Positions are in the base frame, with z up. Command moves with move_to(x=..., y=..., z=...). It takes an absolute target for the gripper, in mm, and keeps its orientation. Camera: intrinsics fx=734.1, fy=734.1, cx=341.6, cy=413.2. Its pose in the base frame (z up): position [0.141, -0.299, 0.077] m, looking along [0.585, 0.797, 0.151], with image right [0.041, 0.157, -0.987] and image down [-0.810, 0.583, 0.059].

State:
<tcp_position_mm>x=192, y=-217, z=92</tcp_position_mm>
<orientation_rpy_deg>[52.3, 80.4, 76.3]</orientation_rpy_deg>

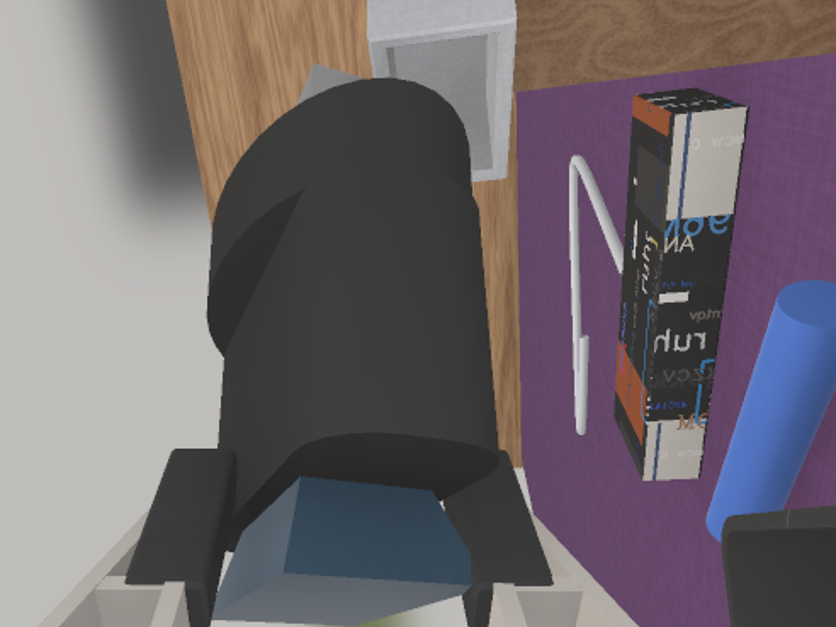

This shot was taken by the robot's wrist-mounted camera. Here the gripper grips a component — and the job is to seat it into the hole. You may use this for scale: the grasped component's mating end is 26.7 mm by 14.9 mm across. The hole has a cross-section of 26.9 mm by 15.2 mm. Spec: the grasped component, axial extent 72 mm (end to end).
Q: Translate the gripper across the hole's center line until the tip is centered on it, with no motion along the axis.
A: move_to(x=192, y=-218, z=74)
